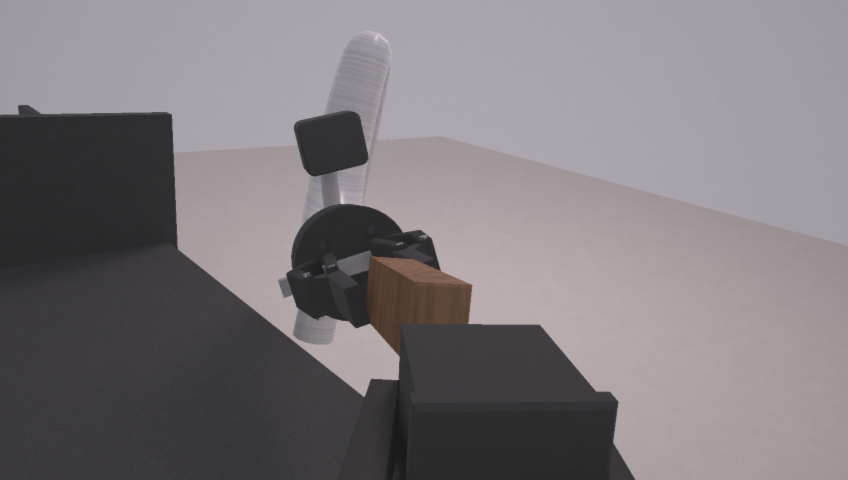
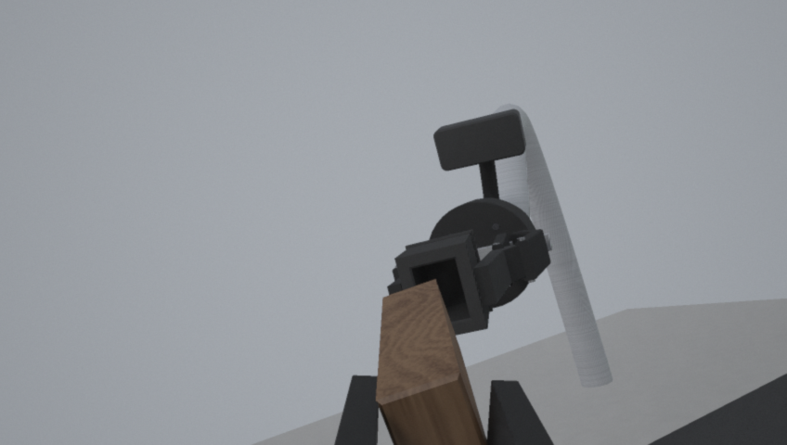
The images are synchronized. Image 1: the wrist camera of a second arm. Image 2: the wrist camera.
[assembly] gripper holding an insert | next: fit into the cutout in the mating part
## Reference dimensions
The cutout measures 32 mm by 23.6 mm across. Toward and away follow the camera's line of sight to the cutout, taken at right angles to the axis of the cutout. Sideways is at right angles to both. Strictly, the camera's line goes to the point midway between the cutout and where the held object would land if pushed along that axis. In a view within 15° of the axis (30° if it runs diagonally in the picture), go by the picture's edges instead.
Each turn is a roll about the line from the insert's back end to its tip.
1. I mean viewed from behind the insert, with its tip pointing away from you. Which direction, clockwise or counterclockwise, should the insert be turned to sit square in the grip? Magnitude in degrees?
22° clockwise
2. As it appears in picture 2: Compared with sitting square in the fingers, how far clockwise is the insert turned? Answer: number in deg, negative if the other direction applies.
-22
